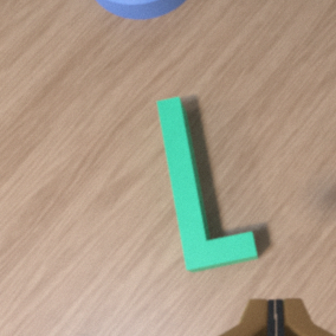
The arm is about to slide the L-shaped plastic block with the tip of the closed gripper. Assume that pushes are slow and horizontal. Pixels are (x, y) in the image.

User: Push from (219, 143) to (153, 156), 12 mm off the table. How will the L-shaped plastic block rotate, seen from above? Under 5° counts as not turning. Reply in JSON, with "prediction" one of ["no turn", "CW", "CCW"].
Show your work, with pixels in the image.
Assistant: In the image, it goes mostly left.
The center of mass is at (195, 198).
The push's line passes above the center of mass.
Pushing left, above the center of mass, turns it counterclockwise.
Answer: {"prediction": "CCW"}
